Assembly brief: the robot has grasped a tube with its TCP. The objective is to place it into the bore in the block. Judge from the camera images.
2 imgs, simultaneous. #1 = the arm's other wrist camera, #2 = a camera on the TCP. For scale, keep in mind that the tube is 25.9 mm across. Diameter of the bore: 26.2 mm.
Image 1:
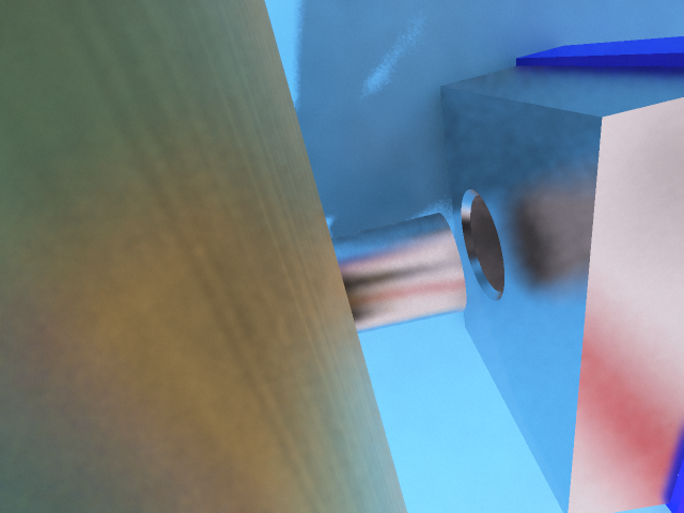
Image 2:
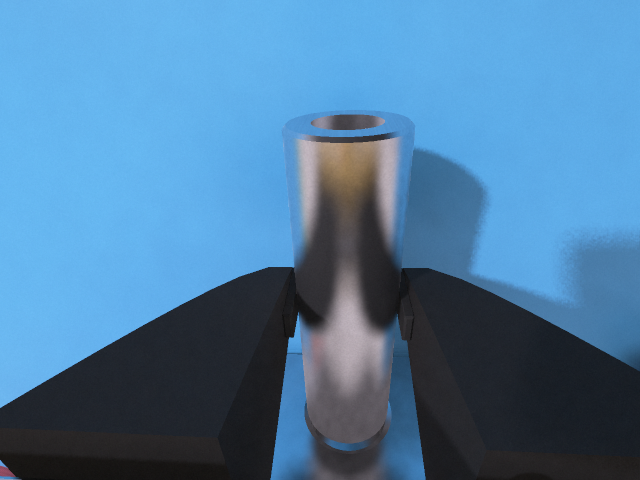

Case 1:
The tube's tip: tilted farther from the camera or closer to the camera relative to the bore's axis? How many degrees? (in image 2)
0°
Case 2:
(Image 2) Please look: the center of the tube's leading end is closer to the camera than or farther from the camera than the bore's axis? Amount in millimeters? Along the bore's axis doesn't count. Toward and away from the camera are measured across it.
Closer, 4 mm
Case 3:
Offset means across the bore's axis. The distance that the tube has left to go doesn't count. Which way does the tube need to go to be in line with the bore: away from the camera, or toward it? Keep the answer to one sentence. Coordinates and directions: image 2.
It needs to go away from the camera.
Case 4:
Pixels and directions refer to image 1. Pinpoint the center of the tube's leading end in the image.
[449, 261]
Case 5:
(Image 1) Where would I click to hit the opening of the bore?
[480, 245]
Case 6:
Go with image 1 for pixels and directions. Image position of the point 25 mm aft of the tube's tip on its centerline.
[354, 282]
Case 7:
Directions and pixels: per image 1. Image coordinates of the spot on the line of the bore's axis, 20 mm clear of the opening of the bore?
[406, 262]
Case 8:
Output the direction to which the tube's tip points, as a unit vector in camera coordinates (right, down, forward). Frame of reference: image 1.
[0.97, -0.22, -0.07]
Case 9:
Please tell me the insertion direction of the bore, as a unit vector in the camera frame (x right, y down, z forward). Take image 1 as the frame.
[0.97, -0.22, -0.07]
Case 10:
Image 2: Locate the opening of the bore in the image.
[347, 409]
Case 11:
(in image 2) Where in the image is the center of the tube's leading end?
[346, 403]
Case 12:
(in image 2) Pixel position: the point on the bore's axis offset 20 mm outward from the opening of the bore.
[347, 370]
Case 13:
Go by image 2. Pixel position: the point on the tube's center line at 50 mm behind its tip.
[347, 278]
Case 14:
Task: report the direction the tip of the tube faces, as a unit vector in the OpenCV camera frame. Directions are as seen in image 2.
[0.04, 0.86, 0.50]
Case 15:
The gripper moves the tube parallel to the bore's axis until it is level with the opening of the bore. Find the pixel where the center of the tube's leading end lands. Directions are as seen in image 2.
[346, 420]
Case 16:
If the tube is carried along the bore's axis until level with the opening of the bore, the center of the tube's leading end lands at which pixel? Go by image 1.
[486, 253]
